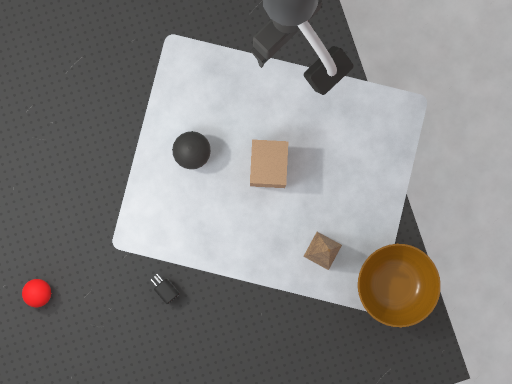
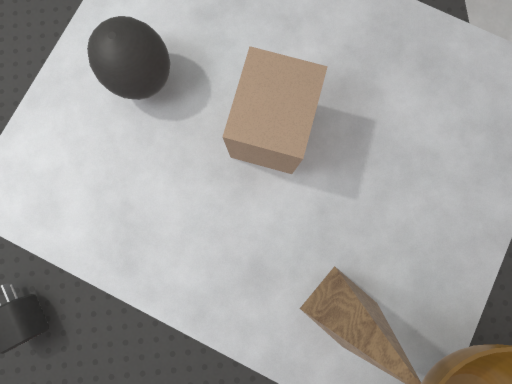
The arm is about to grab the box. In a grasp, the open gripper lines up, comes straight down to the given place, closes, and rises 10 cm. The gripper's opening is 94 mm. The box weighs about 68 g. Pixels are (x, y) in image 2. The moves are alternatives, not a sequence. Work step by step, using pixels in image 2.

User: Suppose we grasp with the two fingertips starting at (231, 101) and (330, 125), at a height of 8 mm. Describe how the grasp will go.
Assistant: Way in: clear.
The fingers overlap it by 56 mm from their tips.
Width at the pads: 59 mm
Once gripped, the pads press on it head-on.
Weight: about 68 g
Center of mass: (273, 117), 15 mm horizontally from the middle of where it's gripped
The pads can hold that.
Answer: It's held firmly, and lifts cleanly.

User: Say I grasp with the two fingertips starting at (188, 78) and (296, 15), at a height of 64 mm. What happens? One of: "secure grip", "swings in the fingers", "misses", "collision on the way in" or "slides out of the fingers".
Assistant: Way in: clear.
Between the pads: nothing. They close 2 mm to the side of it.
Answer: misses

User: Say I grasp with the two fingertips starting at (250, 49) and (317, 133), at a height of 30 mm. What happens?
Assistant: Way in: clear.
The fingers overlap it by 33 mm from their tips.
They meet a corner or a slope.
That's too steep for friction to hold.
Answer: It slips out as the fingers close.

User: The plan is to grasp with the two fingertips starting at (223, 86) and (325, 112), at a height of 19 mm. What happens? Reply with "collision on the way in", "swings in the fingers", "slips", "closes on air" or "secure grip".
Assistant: Way in: clear.
The fingers overlap it by 44 mm from their tips.
Width at the pads: 59 mm
Once gripped, the pads press on it head-on.
Weight: about 68 g
Center of mass: (273, 117), 21 mm horizontally from the middle of where it's gripped
The pads can hold that.
Answer: secure grip

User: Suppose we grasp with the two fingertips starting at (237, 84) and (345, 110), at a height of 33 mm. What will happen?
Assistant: Way in: clear.
The fingers overlap it by 31 mm from their tips.
Width at the pads: 60 mm
Once gripped, the pads press on it about 5° from head-on.
Weight: about 68 g
Center of mass: (273, 117), 21 mm horizontally from the middle of where it's gripped
The pads can hold that.
Answer: It's held firmly, and lifts cleanly.

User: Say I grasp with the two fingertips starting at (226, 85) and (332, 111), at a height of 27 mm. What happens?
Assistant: Way in: clear.
The fingers overlap it by 36 mm from their tips.
Width at the pads: 59 mm
Once gripped, the pads press on it head-on.
Weight: about 68 g
Center of mass: (273, 117), 20 mm horizontally from the middle of where it's gripped
The pads can hold that.
Answer: It's held firmly, and lifts cleanly.

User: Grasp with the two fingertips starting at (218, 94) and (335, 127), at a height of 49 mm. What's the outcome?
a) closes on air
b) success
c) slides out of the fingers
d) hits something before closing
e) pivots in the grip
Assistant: Way in: clear.
The fingers overlap it by 14 mm from their tips.
Width at the pads: 58 mm
Once gripped, the pads press on it head-on.
Weight: about 68 g
Center of mass: (273, 117), 2 mm horizontally from the middle of where it's gripped
The pads can hold that.
Answer: b

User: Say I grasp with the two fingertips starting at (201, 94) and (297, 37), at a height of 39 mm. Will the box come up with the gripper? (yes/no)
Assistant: Way in: clear.
The fingers overlap it by 25 mm from their tips.
They only catch its edge, so the first finger pushes it aside.
Answer: no
